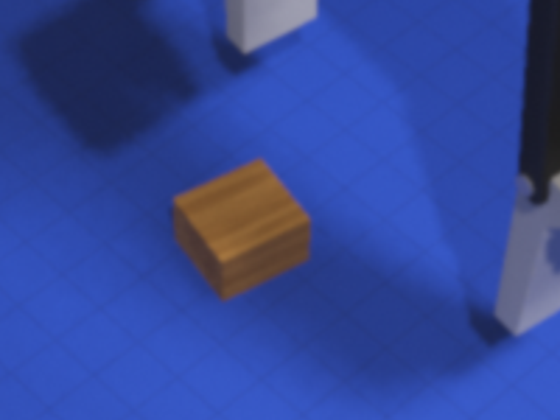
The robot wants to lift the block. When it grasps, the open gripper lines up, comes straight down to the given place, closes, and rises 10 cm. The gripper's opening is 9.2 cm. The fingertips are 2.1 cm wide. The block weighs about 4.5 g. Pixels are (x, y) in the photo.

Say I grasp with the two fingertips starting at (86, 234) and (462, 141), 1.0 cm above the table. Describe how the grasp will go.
It's held firmly, and lifts cleanly.
